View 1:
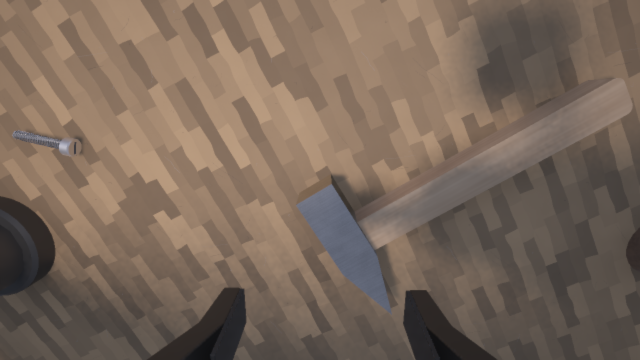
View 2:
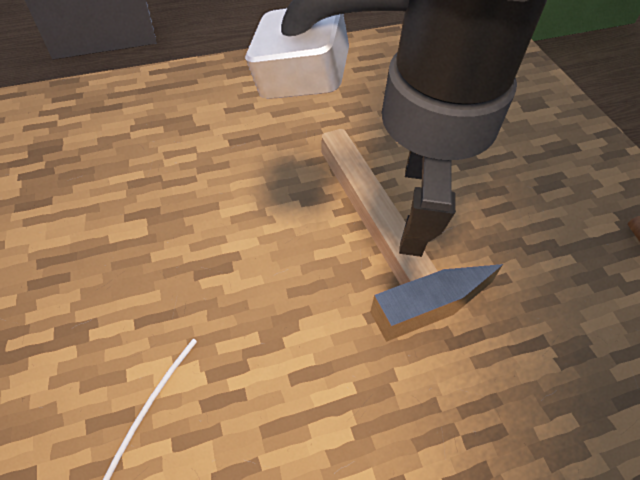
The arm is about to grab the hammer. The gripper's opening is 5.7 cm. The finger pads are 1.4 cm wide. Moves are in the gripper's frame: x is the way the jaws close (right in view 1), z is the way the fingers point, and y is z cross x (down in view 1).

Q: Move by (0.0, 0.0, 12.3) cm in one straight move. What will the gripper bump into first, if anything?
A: Nothing

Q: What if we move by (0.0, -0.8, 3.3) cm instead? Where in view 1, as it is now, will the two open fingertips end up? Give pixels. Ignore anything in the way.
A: (262, 242) and (387, 243)

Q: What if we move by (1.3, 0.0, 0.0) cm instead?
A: (282, 305) and (441, 307)

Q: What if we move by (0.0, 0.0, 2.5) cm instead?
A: (260, 268) and (390, 269)

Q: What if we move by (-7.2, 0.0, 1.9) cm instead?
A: (90, 273) and (223, 274)

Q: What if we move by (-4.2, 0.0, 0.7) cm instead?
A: (141, 292) and (288, 294)

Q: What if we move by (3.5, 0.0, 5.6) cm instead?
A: (336, 238) and (443, 238)
